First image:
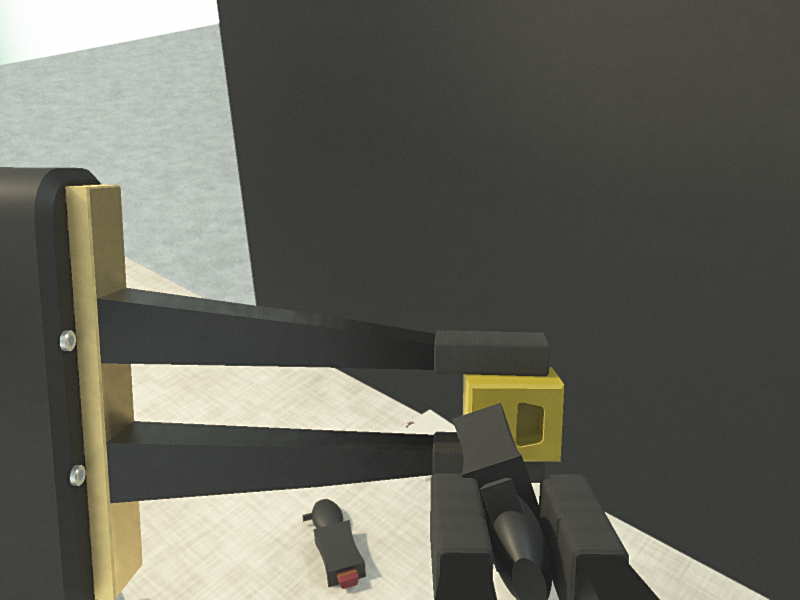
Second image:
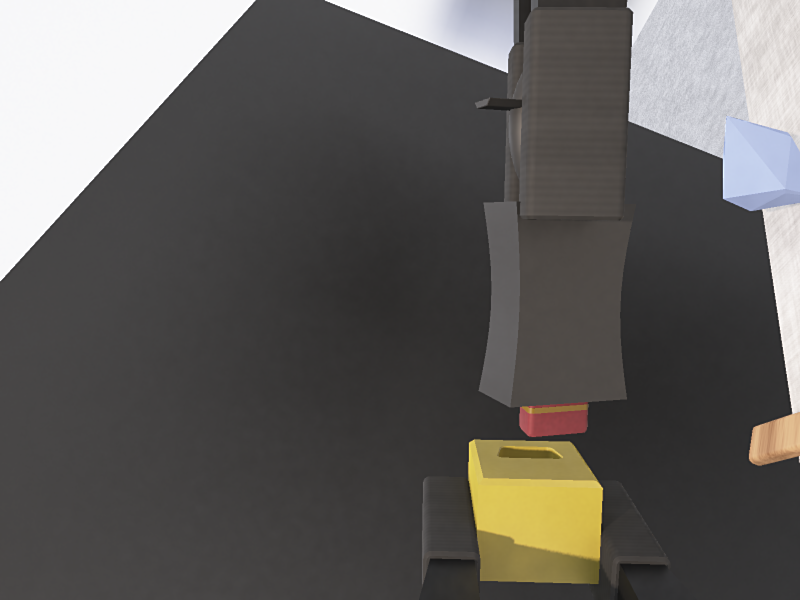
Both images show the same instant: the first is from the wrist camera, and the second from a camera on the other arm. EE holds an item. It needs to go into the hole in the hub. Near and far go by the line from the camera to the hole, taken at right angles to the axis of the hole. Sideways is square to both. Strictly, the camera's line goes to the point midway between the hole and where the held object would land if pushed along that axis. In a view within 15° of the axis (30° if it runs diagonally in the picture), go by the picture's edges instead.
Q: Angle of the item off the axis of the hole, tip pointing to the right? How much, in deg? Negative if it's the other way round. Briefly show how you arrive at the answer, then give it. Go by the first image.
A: Tip at (488,442)
50 mm back along its center line: (521,558)
If it were straight, that would be at (521,558)
The difference has a component of 0.0 px to the right
At about 6.36 px/mm, that's 0.0 / 6.36 = 0.0 mm
Its back end leans asin(0.0 / 50) = 0° that way
So: 0
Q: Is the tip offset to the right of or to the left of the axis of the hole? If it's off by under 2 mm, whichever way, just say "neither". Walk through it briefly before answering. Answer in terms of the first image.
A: Tip at (488,442), hole at (530,425)
Gap along the axis ≈ 6.9 mm
Pushed straight in, it lands at (484,431)
Its miss has a component of 44.8 px to the left
Scale that way ≈ 4.33 px/mm
Offset = 44.8 / 4.33 = 10.3 mm
So: Left
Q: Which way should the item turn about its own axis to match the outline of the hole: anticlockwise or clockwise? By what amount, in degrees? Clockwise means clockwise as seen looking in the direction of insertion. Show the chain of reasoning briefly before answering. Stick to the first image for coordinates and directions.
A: Across its tip, its midline runs from (476,446) to (499,438)
Matched to the hole, that would run from (475,442) to (500,442)
So it's rolled about 20° anticlockwise
So: 20° clockwise
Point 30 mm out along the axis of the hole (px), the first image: (555,478)
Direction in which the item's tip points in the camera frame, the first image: [0.01, -0.18, 0.98]
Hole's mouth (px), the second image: (528,452)
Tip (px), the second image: (550,429)
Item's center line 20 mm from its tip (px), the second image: (554,302)
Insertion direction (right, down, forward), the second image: [-0.01, 0.99, 0.11]
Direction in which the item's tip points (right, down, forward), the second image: [-0.01, 0.99, 0.11]
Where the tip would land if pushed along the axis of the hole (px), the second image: (548,472)
